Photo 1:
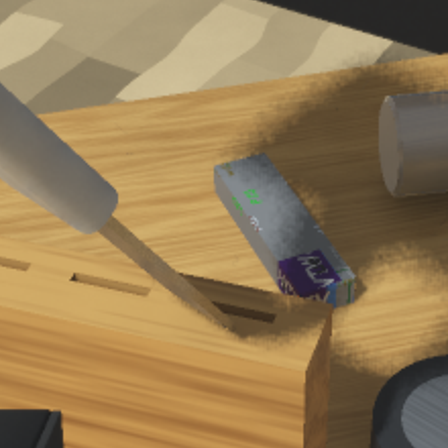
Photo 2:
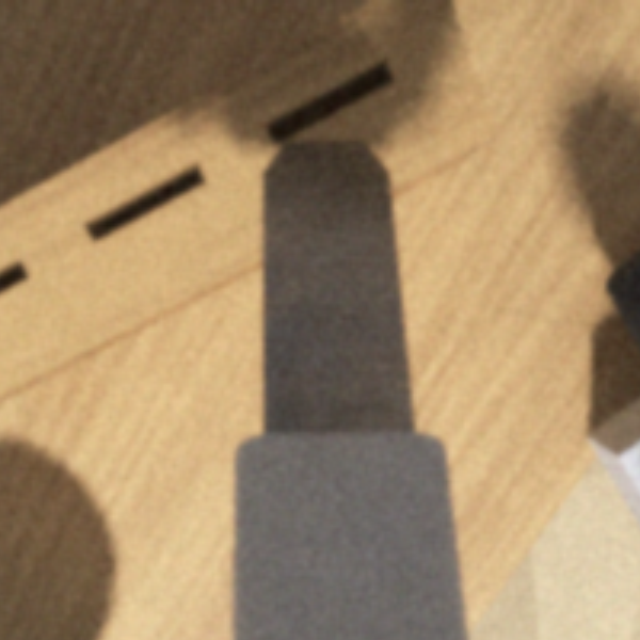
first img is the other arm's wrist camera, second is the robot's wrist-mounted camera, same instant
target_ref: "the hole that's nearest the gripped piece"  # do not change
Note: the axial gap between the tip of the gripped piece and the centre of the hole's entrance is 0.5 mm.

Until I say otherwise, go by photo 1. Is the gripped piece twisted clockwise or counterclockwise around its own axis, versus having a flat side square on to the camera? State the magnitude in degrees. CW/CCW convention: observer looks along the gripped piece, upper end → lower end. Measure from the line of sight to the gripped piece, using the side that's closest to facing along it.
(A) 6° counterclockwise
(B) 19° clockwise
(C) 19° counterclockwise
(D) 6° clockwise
A

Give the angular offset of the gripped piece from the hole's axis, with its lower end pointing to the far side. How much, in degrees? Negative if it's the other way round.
+25

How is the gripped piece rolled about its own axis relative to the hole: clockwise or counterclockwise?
Clockwise

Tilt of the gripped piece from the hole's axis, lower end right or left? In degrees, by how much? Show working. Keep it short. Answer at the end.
Lower end at x=215, y=318
50 mm back along its center line: x=95, y=216
If it were straight, that would be at x=204, y=101
The difference has a component of 111.1 px left
At about 6.08 px/mm, that's 111.1 / 6.08 = 18.3 mm
Its upper end leans asin(18.3 / 50) = 21° that way, so its lower end points right
=> 21° right

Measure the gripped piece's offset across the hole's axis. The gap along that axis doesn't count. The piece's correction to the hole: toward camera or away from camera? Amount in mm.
Away from camera, 2.8 mm.

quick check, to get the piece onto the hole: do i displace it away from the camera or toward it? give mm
away from the camera, 2.8 mm
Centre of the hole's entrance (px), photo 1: x=234, y=310
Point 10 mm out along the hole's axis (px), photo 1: x=232, y=272
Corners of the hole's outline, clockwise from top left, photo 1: x=196, y=297, x=276, y=314, x=272, y=323, x=192, y=306
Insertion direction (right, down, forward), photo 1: [0.01, 0.68, 0.74]
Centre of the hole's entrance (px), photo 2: x=329, y=103
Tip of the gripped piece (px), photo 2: x=324, y=144
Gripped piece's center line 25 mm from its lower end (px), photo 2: x=329, y=259
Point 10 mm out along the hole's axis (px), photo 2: x=330, y=93
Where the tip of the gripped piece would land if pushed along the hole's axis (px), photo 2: x=324, y=145
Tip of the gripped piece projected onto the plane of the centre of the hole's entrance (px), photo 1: x=215, y=320

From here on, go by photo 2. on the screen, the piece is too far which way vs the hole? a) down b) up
a

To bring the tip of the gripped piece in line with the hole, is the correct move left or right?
Right
